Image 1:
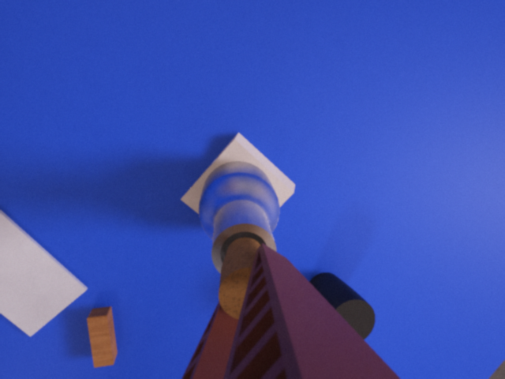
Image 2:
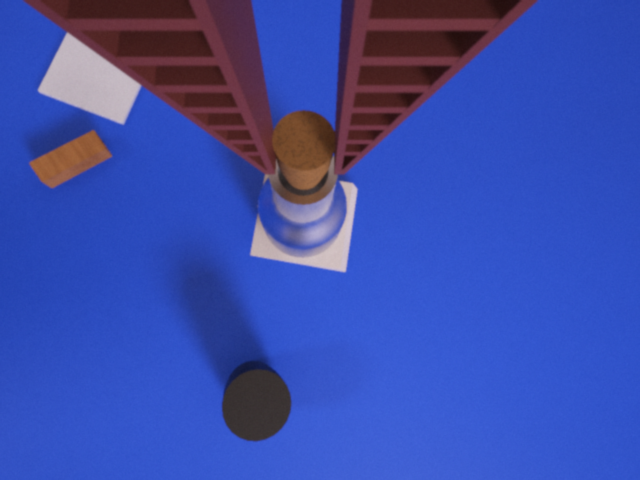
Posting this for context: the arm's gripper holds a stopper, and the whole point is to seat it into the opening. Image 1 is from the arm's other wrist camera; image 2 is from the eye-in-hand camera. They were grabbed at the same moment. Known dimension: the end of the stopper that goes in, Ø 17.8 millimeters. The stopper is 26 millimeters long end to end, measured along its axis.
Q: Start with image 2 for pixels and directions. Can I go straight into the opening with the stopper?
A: Yes. It's lined up and straight, so guide it straight in.
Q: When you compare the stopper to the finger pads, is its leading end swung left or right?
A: Left
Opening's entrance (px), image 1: [244, 253]
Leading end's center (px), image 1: [244, 253]
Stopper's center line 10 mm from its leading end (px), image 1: [246, 267]
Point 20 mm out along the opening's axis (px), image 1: [247, 282]
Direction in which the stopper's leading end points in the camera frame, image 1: [-0.08, -0.31, 0.95]
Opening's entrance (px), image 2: [303, 171]
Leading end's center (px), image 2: [303, 171]
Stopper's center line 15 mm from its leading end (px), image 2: [303, 155]
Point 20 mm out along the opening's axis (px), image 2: [303, 148]
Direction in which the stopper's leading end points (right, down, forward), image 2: [-0.05, 0.16, 0.99]
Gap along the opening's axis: 0.2 mm
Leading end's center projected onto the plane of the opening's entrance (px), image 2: [303, 171]
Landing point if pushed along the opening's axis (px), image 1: [244, 253]
